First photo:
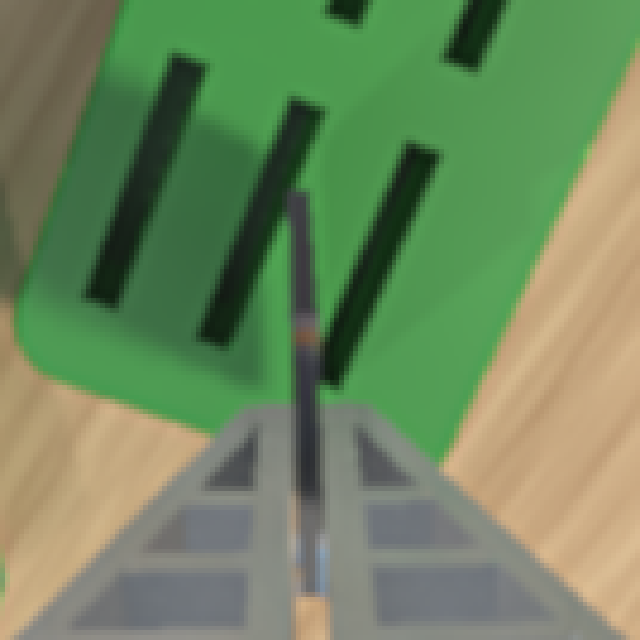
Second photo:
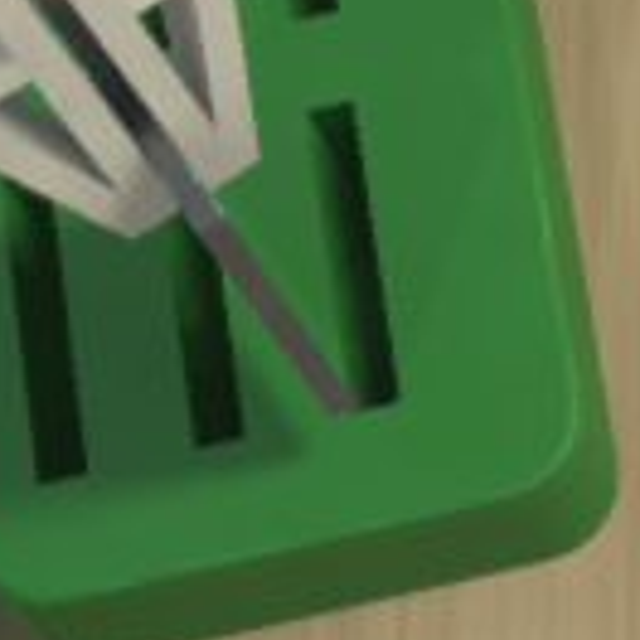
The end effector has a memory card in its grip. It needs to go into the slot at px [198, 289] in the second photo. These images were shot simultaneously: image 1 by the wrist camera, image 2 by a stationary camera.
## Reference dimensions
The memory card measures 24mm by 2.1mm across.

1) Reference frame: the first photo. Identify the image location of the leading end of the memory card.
[301, 315]

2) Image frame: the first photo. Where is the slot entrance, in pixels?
[259, 227]

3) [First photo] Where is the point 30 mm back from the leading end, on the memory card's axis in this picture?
[307, 449]

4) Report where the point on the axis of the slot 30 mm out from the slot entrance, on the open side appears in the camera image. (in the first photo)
[256, 347]

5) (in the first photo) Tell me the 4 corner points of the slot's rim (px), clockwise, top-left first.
[290, 94], [328, 109], [229, 352], [193, 339]

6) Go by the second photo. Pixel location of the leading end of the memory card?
[262, 292]

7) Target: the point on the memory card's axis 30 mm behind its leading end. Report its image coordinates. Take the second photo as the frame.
[131, 109]

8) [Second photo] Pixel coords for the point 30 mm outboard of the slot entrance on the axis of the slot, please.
[66, 115]

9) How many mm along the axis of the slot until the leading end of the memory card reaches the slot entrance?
6.2 mm

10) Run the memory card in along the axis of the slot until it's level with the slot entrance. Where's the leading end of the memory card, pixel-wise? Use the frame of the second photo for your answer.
[286, 325]

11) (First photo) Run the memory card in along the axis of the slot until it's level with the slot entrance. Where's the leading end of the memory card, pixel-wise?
[300, 291]

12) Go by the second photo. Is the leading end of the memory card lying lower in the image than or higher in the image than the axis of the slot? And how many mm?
lower, 2.9 mm

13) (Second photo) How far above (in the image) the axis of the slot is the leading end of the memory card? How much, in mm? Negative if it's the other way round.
-2.9

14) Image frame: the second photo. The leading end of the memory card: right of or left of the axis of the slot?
right

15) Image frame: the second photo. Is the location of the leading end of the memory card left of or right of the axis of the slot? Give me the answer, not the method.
right

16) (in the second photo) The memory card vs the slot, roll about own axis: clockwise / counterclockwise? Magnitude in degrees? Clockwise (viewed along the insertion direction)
counterclockwise, 23°

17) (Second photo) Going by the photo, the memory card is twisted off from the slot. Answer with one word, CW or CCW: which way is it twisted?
CCW
